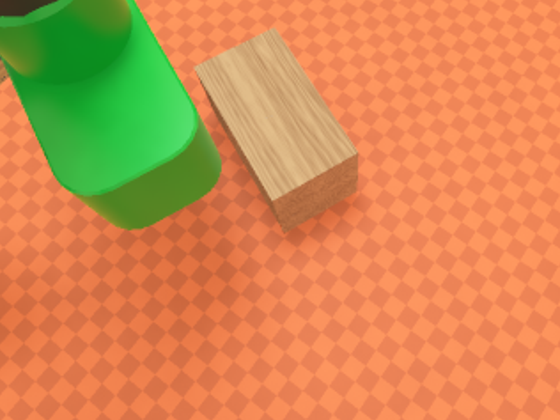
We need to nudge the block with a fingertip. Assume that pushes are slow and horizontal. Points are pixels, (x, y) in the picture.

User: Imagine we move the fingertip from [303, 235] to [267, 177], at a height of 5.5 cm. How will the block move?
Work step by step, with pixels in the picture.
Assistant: In the picture, it goes mostly up.
The center of mass is at [279, 132]. Projected to the push's height, it's at [274, 112].
The push's line passes left of the center of mass.
Pushing up, left of the center of mass, turns it clockwise.
Answer: It slides, and turns clockwise by about 5° (seen from above).
